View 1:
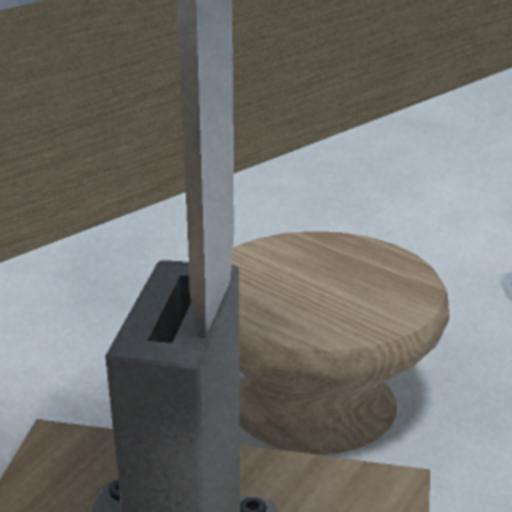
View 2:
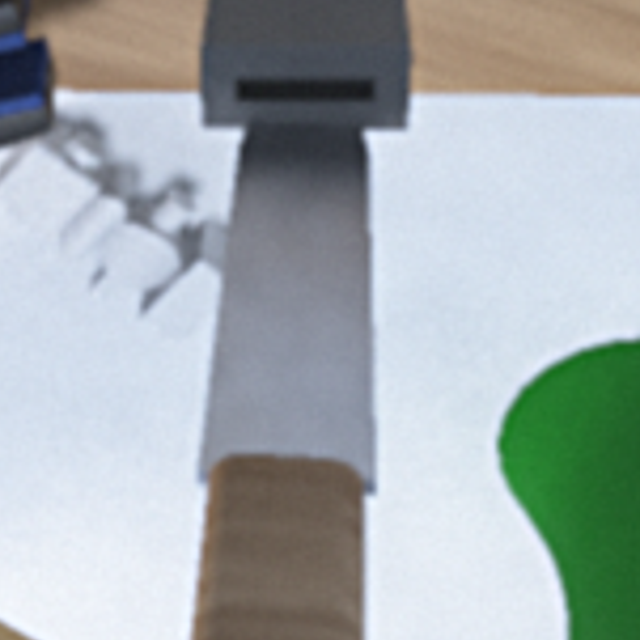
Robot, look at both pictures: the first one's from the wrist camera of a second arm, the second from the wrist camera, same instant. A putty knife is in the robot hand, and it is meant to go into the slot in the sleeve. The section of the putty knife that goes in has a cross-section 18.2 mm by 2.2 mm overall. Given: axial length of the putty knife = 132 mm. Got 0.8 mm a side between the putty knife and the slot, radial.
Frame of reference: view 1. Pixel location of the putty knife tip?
(214, 308)
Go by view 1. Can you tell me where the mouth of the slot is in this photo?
(176, 307)
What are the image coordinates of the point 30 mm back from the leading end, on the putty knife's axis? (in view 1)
(209, 110)
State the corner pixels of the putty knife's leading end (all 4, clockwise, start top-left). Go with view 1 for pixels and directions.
(222, 281), (229, 281), (205, 338), (197, 337)
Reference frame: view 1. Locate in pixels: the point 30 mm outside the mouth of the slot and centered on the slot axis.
(167, 109)
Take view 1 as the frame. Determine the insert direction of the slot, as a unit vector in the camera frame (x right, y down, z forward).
[0.07, 0.81, 0.58]
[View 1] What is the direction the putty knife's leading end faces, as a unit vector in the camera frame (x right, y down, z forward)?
[0.07, 0.80, 0.59]
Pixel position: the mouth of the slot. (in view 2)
(304, 89)
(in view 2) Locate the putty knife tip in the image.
(304, 126)
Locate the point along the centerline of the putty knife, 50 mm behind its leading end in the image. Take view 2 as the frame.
(293, 338)
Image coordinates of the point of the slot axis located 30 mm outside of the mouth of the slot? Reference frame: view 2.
(302, 202)
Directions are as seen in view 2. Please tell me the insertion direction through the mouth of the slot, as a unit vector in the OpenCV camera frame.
[0.10, -0.49, 0.87]
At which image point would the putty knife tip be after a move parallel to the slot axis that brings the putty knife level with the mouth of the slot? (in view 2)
(304, 125)
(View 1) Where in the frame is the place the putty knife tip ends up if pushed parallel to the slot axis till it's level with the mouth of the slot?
(214, 310)
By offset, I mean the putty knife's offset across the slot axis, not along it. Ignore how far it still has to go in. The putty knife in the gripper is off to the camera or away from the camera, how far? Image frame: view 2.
Away from the camera, 5.8 mm.
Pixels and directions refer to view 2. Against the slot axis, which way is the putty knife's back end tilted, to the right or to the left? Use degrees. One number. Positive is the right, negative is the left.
-1
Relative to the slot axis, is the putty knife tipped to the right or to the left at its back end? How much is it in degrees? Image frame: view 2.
left, 1°
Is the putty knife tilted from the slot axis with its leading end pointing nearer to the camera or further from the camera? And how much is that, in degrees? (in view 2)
0°
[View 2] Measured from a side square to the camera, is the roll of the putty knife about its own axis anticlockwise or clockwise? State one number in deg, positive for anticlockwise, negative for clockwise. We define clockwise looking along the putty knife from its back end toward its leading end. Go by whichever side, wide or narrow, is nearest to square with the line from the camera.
1
